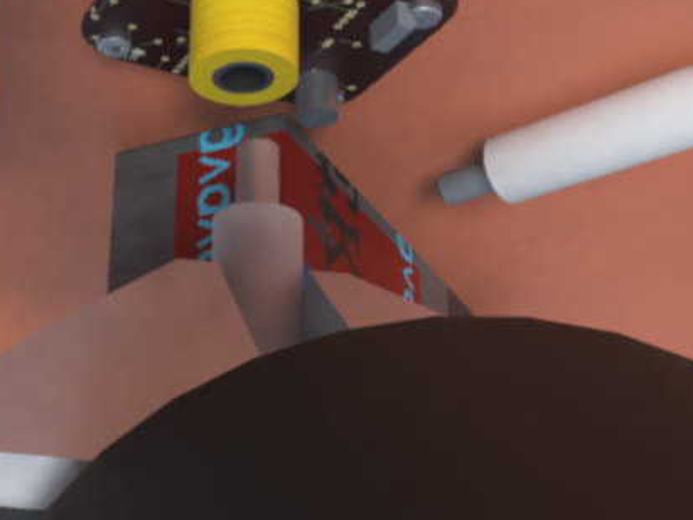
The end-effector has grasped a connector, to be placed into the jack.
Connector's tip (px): (257, 143)
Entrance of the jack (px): (243, 77)
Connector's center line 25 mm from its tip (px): (256, 326)
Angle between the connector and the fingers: 49°
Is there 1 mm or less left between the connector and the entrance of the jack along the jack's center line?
No
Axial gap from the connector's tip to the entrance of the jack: 8 mm
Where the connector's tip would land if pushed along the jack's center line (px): (258, 92)
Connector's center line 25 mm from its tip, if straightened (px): (256, 326)
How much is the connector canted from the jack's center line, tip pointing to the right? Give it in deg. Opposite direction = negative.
0
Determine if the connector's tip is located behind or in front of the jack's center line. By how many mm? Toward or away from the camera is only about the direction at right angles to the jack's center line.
Behind, 4 mm
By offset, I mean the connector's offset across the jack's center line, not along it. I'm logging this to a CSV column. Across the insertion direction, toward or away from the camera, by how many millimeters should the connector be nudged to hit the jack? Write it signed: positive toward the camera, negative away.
4
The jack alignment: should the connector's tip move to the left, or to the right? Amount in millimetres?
Left, 2 mm
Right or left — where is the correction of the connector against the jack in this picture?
Left
